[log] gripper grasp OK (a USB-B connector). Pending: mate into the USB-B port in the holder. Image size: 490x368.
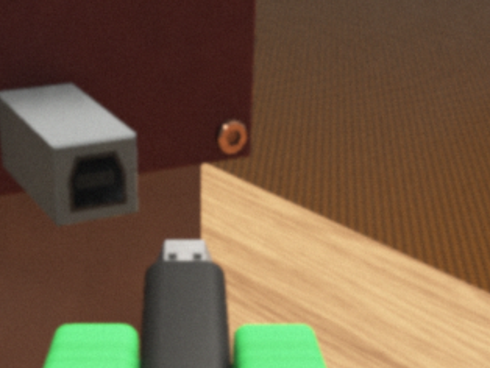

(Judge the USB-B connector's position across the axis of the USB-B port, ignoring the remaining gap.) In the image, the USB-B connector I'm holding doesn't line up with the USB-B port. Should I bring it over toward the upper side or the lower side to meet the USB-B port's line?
upper

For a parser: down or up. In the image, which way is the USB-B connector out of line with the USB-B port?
down

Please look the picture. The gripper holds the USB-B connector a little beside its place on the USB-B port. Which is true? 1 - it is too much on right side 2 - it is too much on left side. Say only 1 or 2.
1

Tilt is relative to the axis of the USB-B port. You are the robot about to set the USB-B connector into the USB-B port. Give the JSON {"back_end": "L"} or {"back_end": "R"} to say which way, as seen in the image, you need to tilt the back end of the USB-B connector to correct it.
{"back_end": "R"}
